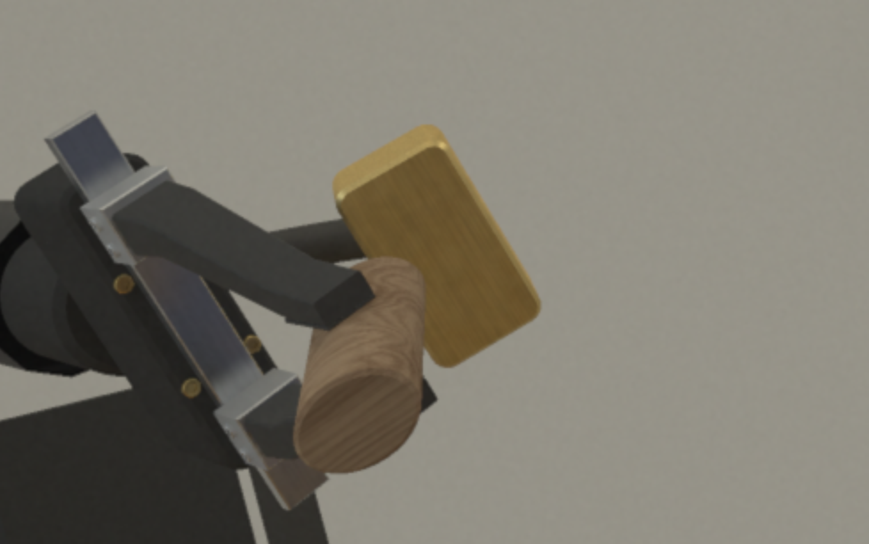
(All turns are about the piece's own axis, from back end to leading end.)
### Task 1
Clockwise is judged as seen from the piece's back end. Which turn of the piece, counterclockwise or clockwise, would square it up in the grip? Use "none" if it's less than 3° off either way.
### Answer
counterclockwise

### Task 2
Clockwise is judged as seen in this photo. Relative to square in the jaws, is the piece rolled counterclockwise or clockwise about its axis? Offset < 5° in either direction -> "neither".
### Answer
counterclockwise

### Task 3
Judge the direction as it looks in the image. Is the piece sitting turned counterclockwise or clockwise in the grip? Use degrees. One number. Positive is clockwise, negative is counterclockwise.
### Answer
-7

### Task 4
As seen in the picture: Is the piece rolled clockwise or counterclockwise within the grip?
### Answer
counterclockwise
